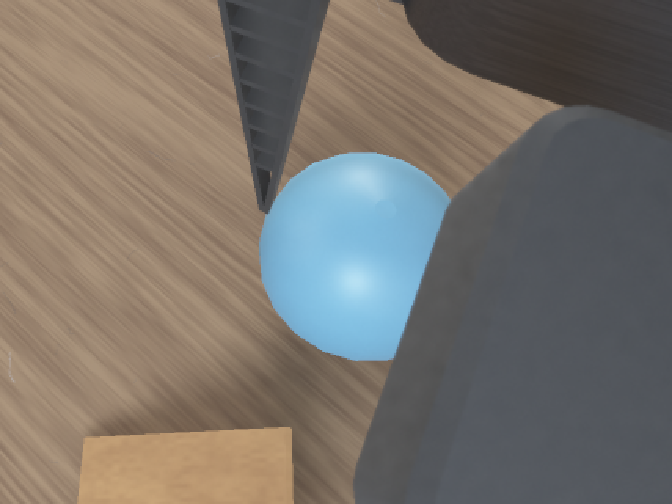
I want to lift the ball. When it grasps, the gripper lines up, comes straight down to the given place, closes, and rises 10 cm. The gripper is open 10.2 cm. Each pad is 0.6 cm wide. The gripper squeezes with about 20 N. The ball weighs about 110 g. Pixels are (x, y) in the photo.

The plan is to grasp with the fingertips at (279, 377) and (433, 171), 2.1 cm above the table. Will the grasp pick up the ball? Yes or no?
Yes
